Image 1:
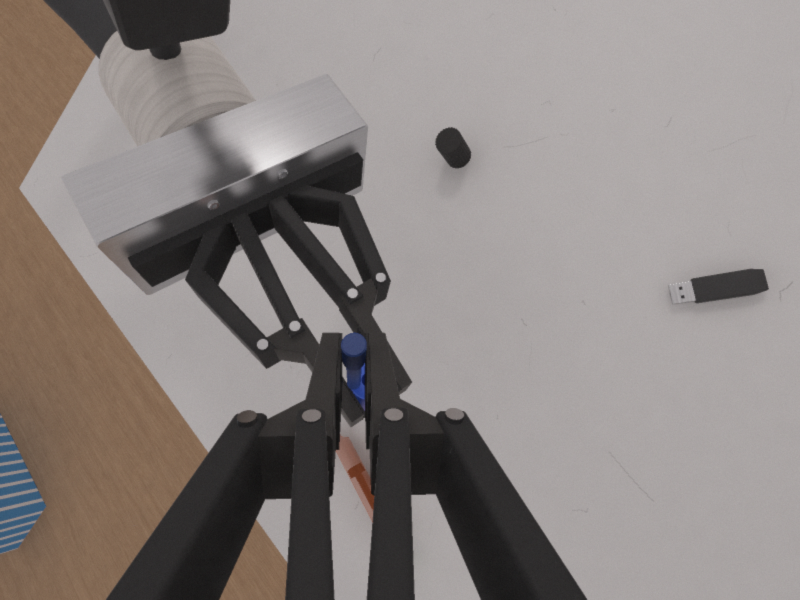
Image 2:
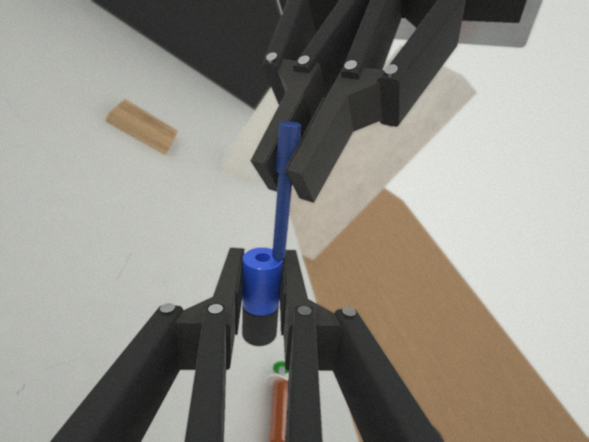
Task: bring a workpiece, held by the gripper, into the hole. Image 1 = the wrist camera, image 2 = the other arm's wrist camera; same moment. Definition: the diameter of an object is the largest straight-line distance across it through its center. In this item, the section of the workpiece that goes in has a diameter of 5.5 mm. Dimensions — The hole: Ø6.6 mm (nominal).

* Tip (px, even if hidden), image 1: [353, 384]
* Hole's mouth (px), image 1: [369, 379]
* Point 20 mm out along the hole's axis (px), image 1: [371, 366]
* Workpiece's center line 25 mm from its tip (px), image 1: [353, 369]
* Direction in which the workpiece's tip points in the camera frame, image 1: [-0.09, 0.38, 0.92]
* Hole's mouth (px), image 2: [262, 257]
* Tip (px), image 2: [278, 260]
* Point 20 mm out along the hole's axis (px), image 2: [264, 215]
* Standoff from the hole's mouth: 0.2 mm
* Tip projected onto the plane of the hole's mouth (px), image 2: [278, 260]
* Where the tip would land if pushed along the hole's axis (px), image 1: [353, 384]

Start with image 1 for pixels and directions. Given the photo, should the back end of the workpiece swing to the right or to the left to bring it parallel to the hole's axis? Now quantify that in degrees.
0°

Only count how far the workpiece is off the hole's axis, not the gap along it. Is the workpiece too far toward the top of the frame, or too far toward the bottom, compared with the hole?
Too far toward the bottom

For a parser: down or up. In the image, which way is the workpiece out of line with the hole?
down

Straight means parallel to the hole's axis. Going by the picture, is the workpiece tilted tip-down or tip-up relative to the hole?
tip-up

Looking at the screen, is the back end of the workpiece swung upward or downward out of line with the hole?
downward

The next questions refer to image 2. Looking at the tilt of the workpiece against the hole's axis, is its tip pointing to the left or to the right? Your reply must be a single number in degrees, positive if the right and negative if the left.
-1
